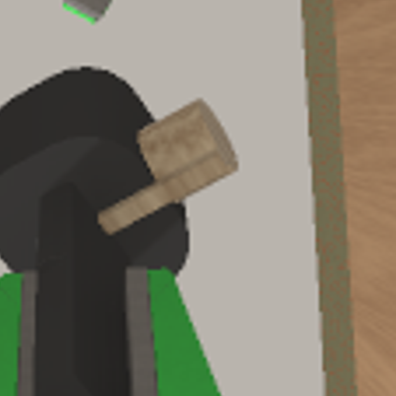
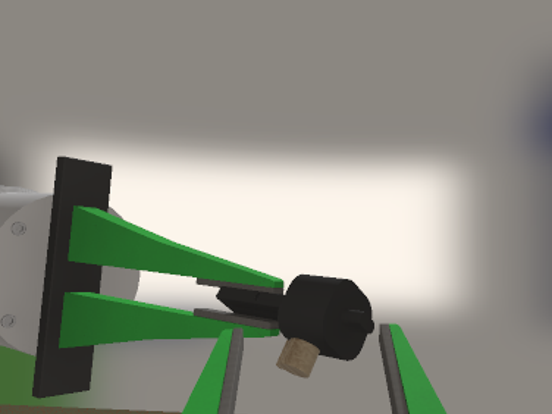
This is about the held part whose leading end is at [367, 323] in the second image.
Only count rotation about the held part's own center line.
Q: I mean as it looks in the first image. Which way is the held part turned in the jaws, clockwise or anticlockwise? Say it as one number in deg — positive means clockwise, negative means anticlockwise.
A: -31
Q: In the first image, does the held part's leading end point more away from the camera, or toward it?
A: away
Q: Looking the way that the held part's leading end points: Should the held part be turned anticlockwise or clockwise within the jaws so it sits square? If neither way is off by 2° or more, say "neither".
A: clockwise
